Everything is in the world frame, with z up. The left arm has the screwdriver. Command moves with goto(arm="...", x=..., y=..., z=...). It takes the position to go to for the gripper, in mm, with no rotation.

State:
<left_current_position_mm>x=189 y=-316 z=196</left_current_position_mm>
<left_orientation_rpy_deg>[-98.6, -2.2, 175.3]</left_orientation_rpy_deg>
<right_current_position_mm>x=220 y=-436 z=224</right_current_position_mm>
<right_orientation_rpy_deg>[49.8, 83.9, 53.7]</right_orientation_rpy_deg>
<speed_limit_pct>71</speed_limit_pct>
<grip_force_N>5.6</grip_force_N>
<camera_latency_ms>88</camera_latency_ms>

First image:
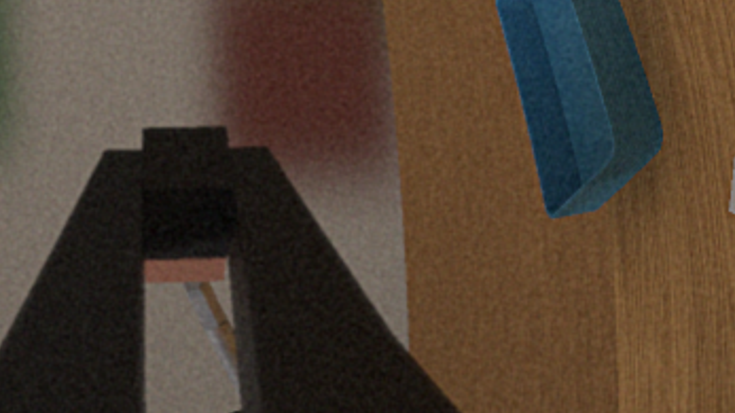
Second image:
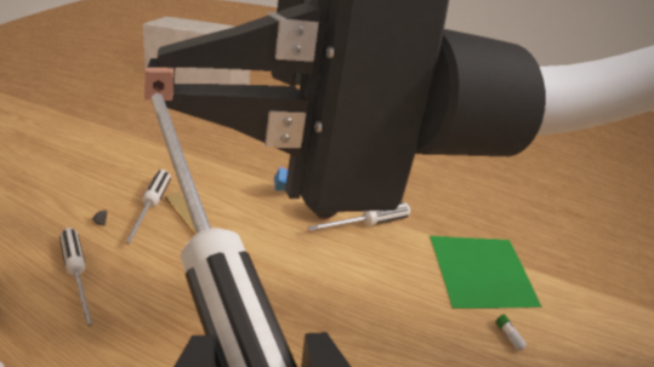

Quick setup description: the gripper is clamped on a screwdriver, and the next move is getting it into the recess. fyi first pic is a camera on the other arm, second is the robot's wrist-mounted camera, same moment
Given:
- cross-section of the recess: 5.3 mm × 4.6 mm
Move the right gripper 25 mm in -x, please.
goto(arm="right", x=195, y=-436, z=224)
